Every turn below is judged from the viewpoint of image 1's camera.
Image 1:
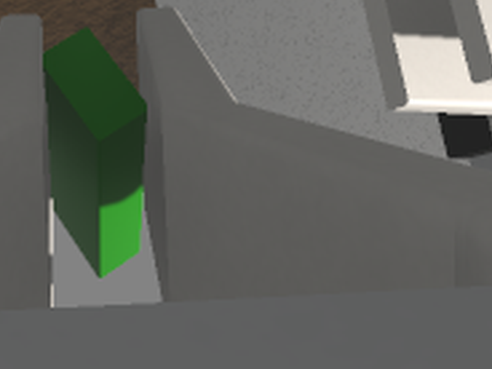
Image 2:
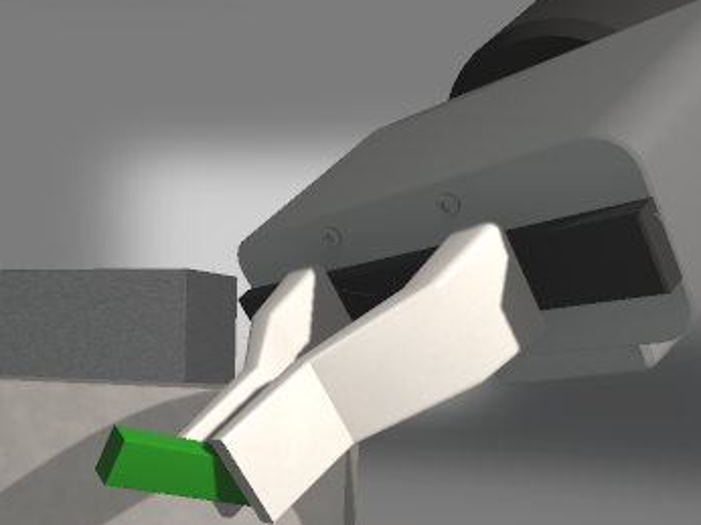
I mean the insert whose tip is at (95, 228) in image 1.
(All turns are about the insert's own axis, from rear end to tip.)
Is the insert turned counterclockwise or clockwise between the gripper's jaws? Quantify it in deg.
31 deg counterclockwise
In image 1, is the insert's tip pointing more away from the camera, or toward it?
Away
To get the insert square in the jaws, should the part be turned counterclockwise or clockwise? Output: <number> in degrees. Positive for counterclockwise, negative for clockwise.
-31
